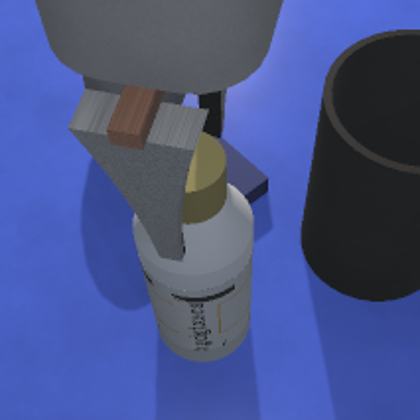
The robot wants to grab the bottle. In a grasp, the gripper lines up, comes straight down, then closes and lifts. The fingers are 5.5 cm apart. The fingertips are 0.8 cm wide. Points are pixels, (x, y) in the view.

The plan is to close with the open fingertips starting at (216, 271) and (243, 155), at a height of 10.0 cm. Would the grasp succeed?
No
